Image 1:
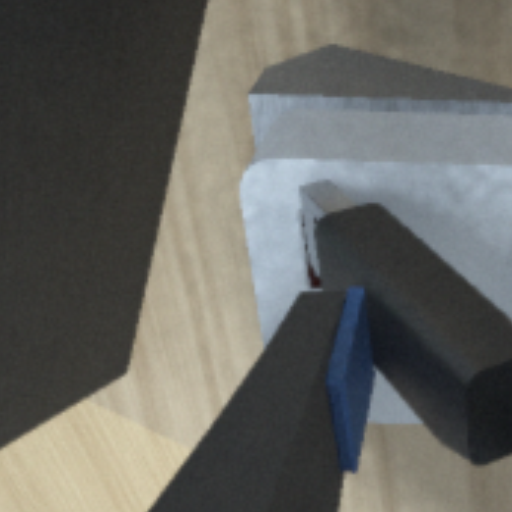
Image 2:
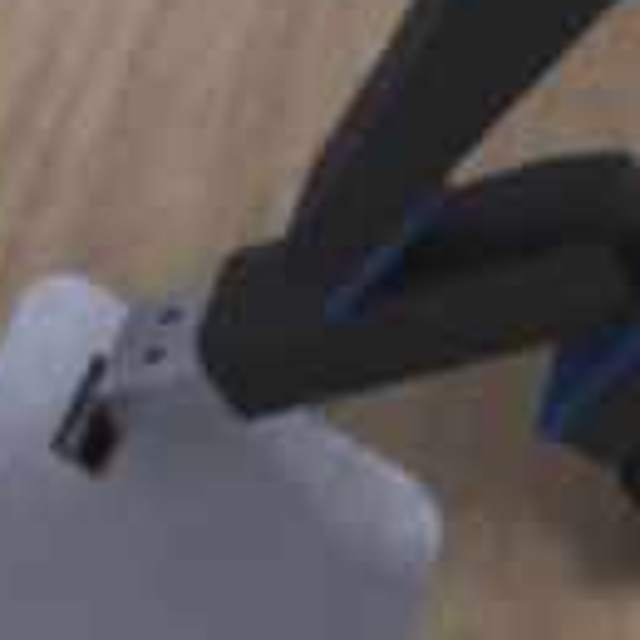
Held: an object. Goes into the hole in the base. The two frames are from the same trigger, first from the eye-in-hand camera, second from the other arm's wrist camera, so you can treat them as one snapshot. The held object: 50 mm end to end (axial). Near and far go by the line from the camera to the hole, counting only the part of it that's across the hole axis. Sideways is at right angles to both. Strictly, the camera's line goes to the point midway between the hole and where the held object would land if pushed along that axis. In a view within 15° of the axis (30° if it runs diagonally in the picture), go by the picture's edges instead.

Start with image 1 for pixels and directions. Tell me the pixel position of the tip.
[319, 222]
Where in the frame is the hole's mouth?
[323, 251]
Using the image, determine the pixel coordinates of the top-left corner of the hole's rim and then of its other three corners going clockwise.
[300, 210], [337, 211], [344, 289], [309, 288]
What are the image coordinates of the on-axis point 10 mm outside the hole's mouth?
[310, 287]
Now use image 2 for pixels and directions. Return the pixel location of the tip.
[122, 368]
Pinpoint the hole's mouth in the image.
[97, 414]
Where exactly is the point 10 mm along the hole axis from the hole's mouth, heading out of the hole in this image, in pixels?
[147, 350]
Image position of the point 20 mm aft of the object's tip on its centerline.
[314, 315]
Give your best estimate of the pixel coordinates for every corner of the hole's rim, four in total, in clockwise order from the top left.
[95, 353], [142, 382], [99, 476], [50, 447]
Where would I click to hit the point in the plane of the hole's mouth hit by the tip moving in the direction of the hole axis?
[116, 376]
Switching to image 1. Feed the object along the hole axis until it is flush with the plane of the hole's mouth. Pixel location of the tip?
[320, 218]
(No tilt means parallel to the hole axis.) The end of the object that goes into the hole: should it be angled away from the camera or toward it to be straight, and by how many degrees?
Toward the camera, 14°
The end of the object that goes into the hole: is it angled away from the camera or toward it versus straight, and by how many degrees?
Away from the camera, 14°
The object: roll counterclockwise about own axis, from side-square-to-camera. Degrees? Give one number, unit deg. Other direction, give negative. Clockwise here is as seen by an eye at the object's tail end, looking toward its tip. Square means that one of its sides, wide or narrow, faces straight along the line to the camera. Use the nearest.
-33
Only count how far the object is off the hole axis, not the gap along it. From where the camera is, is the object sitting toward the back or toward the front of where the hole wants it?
front
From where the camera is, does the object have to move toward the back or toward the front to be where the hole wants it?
back
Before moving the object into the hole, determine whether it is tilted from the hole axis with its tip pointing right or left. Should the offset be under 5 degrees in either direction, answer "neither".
Left
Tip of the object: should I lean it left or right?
Right.
